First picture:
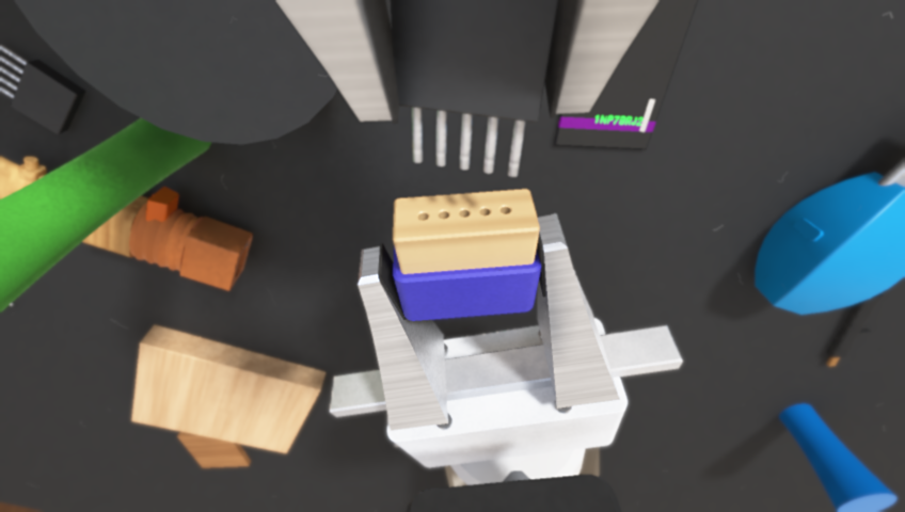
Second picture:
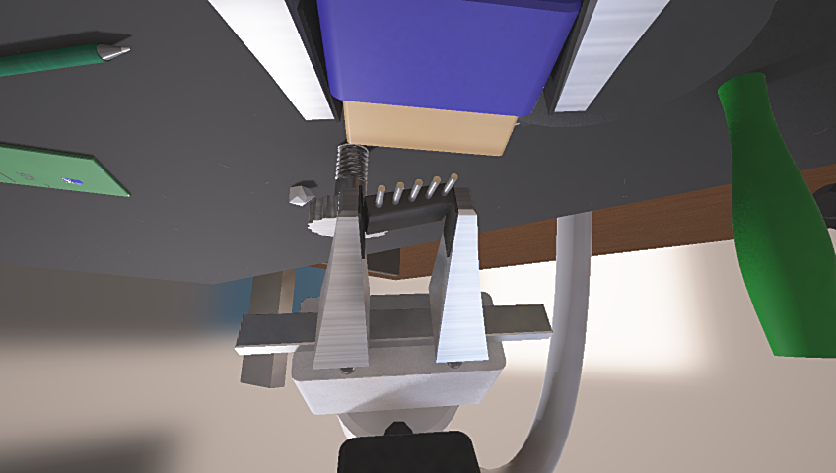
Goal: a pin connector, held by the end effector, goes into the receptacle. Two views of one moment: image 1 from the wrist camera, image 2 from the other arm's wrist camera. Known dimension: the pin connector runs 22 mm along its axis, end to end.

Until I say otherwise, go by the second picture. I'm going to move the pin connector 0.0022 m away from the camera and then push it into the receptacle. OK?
No. Tilt the pin connector's tail end 7° right and 13° toward the camera, pivoting on its leading end. Twist it 17° counterclockwise, as seen from its tail end. Then make that move, and push it straight in.

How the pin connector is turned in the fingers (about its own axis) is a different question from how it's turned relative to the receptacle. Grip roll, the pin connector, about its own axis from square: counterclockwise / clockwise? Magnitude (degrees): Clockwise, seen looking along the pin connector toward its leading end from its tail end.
clockwise, 12°
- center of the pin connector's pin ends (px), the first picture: (464, 167)
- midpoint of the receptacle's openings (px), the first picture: (464, 212)
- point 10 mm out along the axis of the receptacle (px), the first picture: (462, 165)
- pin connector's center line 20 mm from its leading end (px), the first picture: (474, 5)
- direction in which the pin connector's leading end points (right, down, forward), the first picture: [-0.05, 0.80, 0.60]
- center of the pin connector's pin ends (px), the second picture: (419, 182)
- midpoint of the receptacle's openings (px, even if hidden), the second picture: (426, 127)
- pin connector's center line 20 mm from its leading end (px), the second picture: (403, 216)
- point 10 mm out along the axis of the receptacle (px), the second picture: (420, 168)
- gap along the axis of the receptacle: 0.0115 m
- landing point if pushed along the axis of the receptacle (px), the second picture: (425, 138)
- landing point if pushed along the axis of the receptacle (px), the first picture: (465, 222)
